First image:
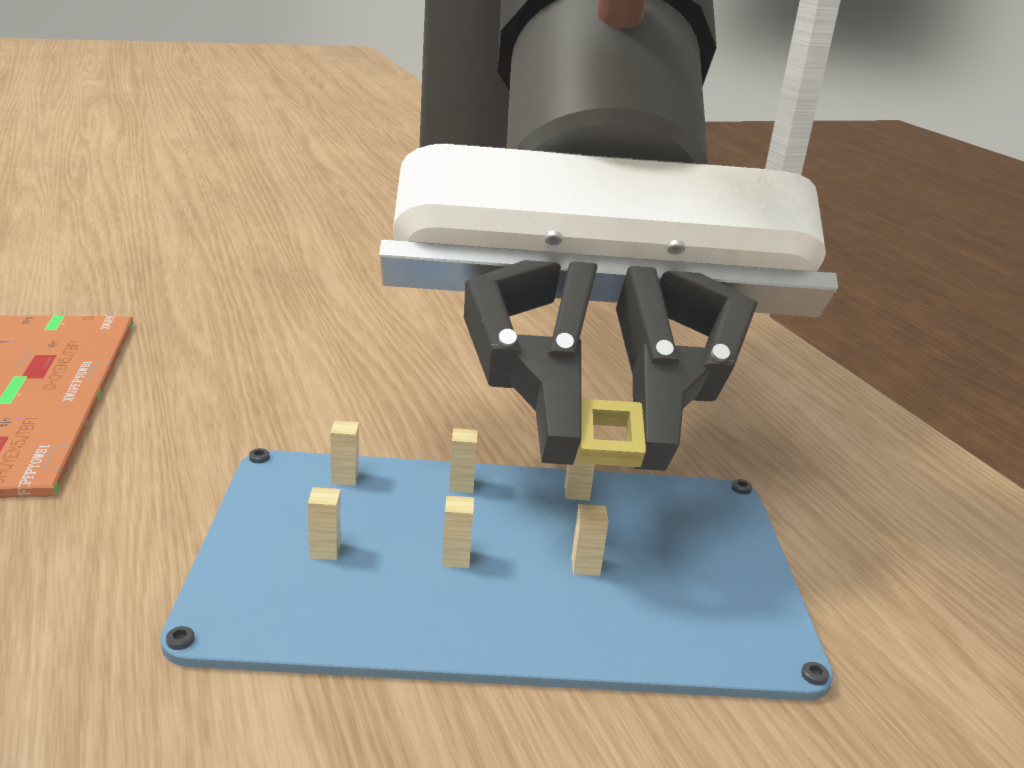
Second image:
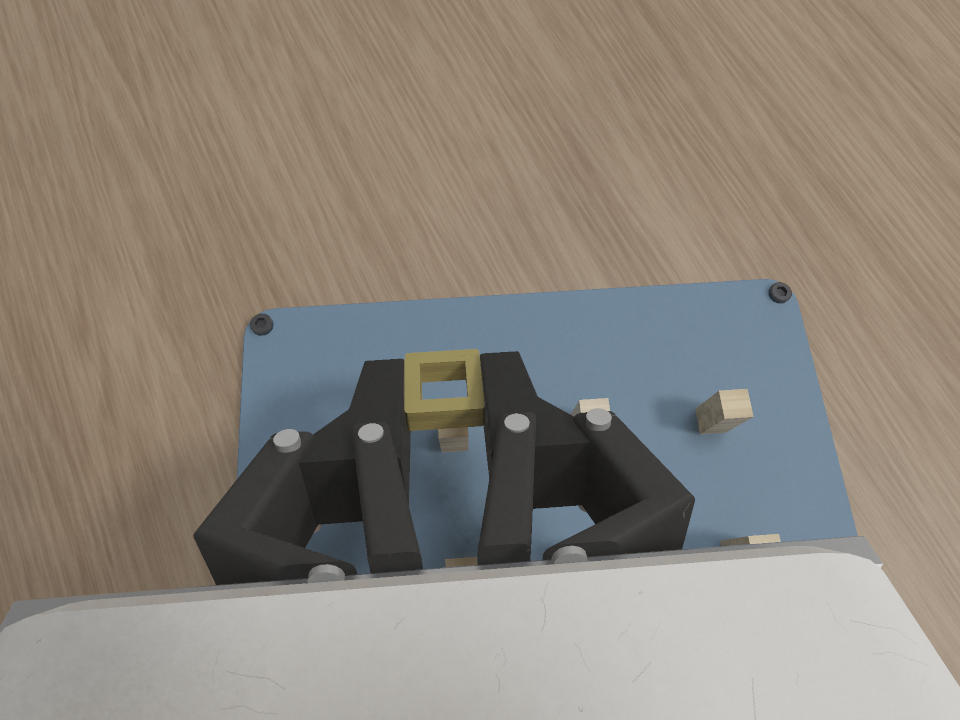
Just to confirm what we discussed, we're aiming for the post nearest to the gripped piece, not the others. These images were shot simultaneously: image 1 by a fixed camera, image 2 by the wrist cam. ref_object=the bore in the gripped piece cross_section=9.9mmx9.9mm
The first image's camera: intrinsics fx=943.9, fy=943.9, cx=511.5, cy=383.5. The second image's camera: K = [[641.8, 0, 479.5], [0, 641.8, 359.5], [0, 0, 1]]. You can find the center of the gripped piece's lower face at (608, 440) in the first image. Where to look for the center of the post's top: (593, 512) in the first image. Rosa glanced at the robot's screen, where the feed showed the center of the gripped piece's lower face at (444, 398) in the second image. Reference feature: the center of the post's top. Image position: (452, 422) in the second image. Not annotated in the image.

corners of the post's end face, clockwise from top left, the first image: (578, 504), (605, 505), (608, 521), (580, 520)
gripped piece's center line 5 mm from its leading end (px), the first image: (611, 428)
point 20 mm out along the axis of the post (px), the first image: (602, 450)
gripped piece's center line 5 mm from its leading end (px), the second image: (443, 384)
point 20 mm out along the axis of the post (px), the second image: (450, 402)
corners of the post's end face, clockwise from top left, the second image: (437, 409), (466, 407), (468, 436), (438, 438)
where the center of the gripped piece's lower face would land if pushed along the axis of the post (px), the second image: (448, 423)
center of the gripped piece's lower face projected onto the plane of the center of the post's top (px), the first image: (597, 513)

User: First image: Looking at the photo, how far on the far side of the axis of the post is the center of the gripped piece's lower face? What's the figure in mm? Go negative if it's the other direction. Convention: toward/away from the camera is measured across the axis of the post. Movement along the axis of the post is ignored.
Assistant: 0.2

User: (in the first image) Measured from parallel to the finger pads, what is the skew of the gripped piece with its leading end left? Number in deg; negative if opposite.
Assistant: 0

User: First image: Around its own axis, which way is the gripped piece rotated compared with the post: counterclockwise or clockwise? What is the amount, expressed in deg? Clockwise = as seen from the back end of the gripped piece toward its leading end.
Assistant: 0°

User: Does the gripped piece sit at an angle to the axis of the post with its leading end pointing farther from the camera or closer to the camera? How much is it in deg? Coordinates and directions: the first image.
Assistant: farther, 22°

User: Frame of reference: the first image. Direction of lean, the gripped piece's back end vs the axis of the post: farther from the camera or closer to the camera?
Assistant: closer

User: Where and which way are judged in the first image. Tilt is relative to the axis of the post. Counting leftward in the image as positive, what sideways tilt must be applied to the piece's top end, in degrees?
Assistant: 3°

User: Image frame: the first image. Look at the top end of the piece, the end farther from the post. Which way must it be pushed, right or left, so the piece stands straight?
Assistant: Left

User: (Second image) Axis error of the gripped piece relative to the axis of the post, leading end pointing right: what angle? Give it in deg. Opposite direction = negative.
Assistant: 1
